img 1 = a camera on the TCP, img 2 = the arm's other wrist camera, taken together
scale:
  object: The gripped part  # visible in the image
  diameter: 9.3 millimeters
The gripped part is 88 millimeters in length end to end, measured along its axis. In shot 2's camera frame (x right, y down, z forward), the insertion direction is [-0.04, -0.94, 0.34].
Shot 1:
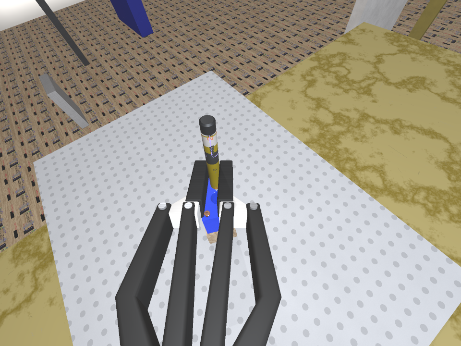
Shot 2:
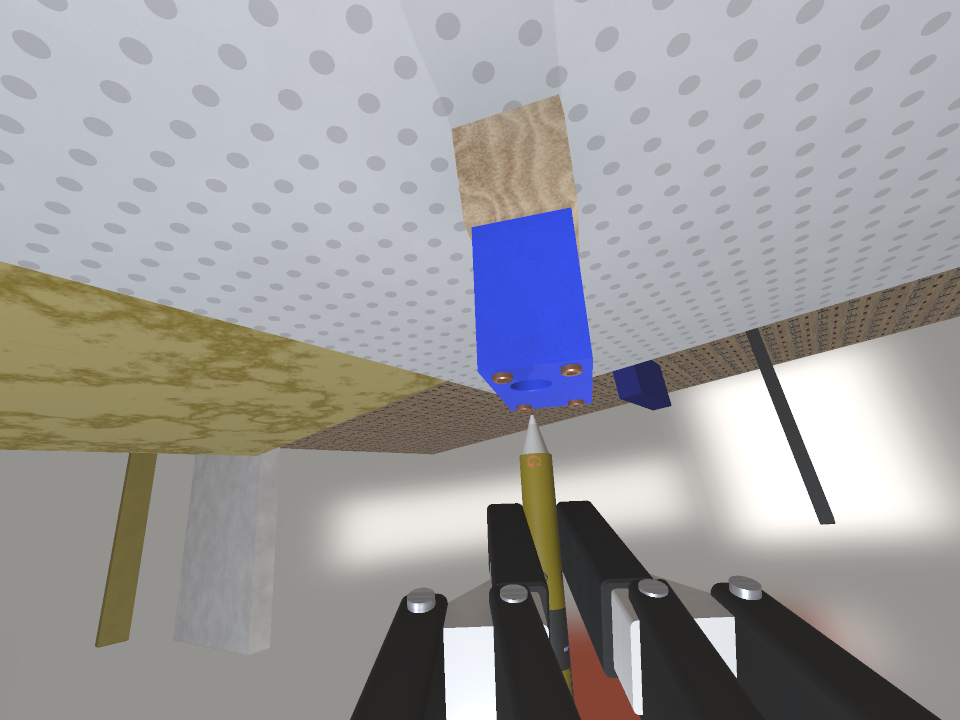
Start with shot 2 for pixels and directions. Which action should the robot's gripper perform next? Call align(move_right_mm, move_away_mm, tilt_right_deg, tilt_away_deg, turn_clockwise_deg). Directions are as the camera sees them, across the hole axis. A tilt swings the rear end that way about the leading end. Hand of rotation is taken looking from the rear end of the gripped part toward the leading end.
align(0.4, -3.8, 0, 0, 0)
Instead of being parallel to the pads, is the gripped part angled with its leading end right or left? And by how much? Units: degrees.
0°
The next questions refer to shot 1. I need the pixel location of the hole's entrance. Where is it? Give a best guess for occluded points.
(217, 197)
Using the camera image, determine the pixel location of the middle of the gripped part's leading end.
(216, 190)
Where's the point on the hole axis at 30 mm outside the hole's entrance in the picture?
(214, 182)
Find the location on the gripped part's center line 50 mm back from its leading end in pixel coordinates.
(212, 159)
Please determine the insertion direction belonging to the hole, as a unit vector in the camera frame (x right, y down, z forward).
[0.01, 0.52, 0.85]
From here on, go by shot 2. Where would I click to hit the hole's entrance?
(531, 385)
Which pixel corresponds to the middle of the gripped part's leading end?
(532, 415)
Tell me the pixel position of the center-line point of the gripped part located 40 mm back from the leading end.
(543, 563)
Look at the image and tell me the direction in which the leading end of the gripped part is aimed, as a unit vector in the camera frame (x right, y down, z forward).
[-0.03, -0.94, 0.33]
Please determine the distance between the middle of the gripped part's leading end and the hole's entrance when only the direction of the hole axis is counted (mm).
8.0 mm
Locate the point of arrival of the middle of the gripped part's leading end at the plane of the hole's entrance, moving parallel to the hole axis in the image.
(530, 389)
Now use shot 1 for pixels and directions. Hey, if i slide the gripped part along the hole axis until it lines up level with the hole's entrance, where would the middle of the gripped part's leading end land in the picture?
(217, 194)
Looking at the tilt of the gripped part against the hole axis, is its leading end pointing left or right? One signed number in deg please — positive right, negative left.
0
